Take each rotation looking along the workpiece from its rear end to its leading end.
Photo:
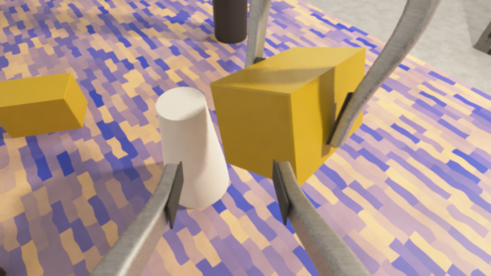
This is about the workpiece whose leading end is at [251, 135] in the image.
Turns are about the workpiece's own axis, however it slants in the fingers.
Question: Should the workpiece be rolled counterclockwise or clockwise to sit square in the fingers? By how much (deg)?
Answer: counterclockwise, 16°
